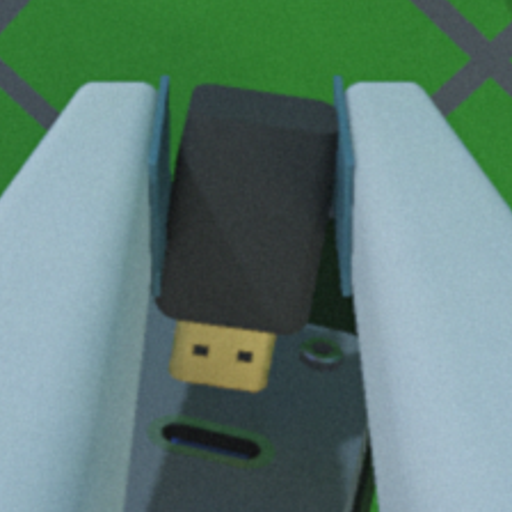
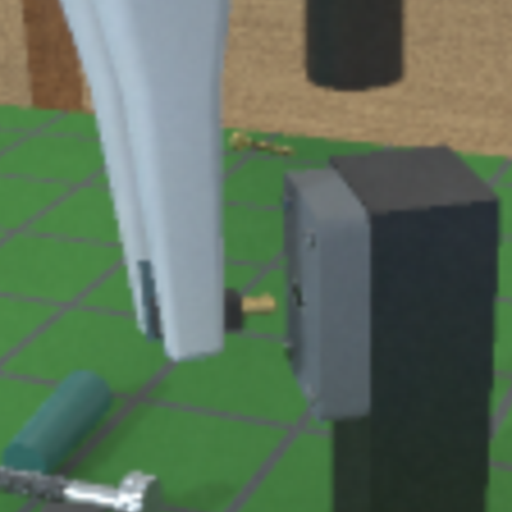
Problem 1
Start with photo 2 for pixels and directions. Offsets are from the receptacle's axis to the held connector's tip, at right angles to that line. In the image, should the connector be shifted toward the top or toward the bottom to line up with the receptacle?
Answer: Toward the top
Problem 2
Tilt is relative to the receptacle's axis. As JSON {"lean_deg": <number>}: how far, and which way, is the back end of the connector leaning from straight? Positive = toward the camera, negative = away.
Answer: {"lean_deg": -2}
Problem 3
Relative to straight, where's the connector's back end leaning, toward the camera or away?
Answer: It's leaning away from the camera.
